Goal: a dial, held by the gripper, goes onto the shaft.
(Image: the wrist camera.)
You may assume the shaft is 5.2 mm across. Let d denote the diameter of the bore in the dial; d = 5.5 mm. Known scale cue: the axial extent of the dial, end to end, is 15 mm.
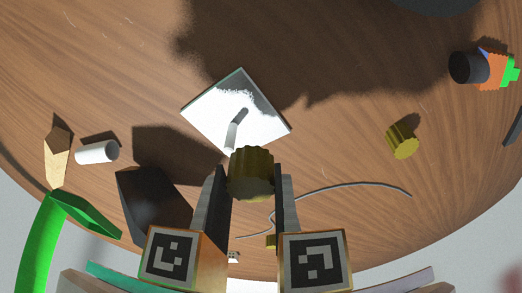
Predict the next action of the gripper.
Shift the dial 10.8 mm left and 3.5 mm away from the camera. Then push it straight on.

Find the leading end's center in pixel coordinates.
[251, 160]

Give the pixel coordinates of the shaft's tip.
[228, 152]

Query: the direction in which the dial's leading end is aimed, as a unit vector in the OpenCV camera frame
[0.02, -0.71, 0.70]

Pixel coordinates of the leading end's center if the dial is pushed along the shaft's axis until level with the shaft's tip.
[252, 150]

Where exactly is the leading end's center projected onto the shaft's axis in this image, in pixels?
[226, 162]
